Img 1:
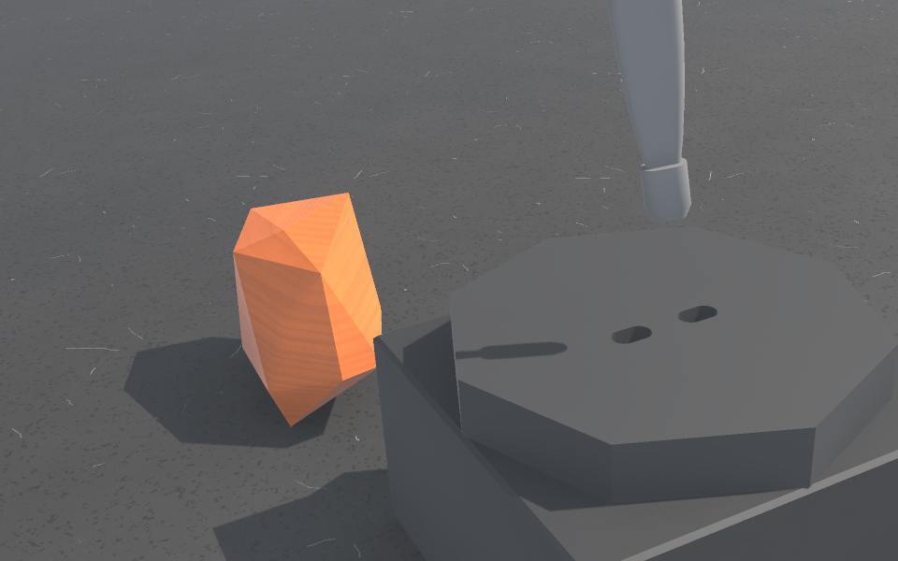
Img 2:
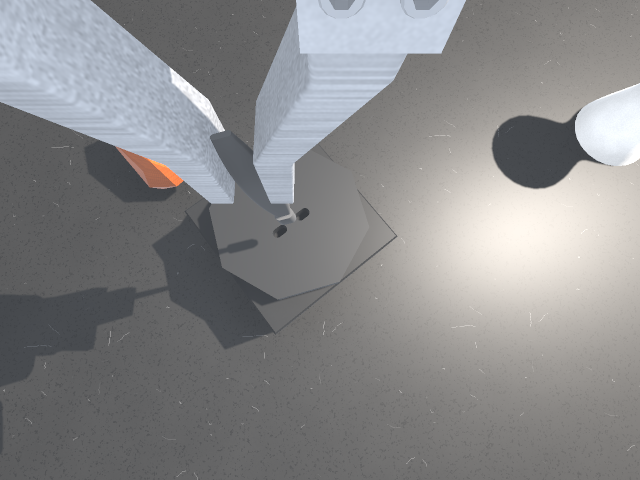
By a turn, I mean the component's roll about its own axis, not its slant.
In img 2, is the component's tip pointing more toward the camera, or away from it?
Away
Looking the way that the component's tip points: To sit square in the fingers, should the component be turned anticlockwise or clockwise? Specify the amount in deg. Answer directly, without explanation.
Clockwise, 13°
